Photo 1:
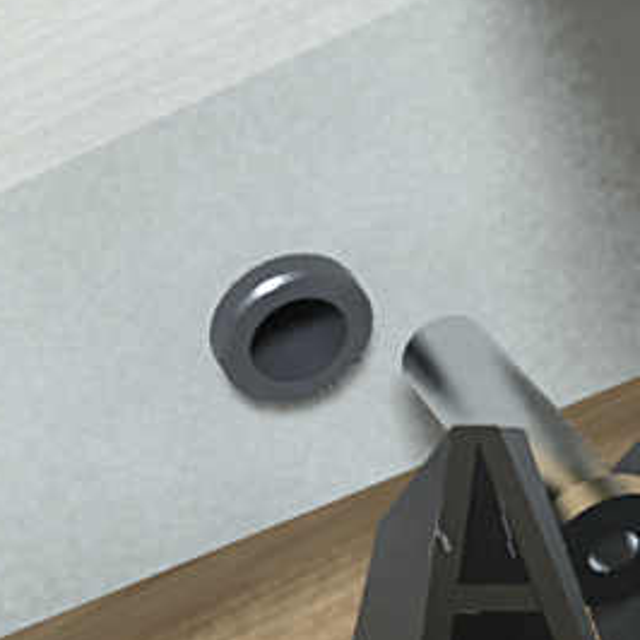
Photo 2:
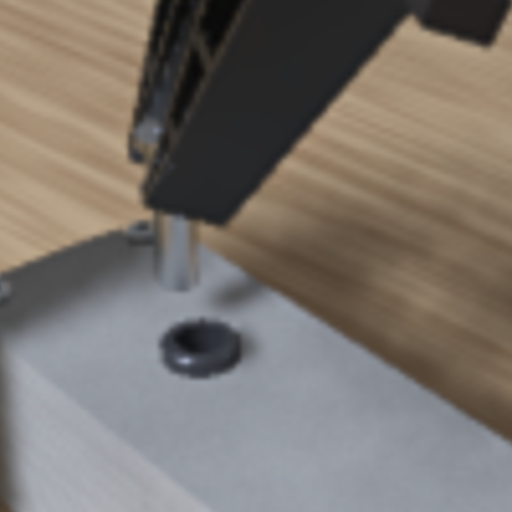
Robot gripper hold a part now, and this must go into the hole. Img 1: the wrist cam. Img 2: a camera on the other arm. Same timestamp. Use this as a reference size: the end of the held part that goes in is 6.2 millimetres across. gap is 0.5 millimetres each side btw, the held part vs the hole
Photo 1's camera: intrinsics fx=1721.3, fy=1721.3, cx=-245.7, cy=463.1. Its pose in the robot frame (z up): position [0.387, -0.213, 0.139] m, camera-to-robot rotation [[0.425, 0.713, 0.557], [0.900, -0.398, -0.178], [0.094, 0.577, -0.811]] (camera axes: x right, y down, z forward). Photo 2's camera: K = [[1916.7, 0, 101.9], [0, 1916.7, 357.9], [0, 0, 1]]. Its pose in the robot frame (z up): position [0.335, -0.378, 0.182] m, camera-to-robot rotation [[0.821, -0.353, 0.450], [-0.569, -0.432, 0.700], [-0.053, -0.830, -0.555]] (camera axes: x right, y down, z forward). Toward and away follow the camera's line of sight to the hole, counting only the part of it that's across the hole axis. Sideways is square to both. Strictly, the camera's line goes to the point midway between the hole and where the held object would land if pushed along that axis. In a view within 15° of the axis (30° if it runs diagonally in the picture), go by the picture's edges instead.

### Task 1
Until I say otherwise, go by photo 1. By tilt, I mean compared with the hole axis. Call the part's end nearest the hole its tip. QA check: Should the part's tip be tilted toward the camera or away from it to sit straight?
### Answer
The tip should be tilted 2° toward the camera.
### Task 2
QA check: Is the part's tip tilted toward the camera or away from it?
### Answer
The tip is tilted 2° away from the camera.
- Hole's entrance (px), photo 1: (298, 340)
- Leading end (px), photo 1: (444, 353)
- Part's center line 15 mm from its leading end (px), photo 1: (542, 467)
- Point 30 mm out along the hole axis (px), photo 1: (475, 602)
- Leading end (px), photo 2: (178, 280)
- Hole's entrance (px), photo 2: (200, 339)
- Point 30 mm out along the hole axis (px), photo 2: (194, 148)
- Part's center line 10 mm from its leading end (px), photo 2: (173, 220)
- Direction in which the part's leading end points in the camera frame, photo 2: [0.09, 0.82, 0.57]
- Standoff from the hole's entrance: 5 mm
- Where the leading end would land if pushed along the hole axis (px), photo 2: (179, 307)
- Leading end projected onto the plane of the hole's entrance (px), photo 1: (418, 320)
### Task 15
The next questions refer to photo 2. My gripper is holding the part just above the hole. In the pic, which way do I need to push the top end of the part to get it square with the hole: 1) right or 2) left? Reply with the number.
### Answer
1
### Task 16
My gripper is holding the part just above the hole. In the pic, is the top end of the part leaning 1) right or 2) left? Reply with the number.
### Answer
2
